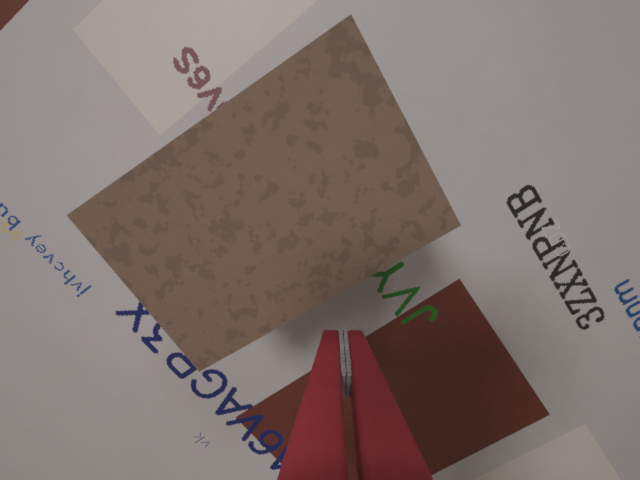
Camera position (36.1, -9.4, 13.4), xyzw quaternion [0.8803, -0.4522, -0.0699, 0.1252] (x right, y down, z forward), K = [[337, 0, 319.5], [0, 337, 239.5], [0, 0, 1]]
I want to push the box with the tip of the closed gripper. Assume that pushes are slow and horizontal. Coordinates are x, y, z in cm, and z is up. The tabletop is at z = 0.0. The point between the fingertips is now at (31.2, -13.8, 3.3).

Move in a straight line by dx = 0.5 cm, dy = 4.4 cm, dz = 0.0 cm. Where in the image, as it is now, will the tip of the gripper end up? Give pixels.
(240, 258)

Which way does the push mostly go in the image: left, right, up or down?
left

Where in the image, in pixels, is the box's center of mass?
(278, 199)

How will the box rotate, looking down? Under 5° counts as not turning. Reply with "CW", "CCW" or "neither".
CW
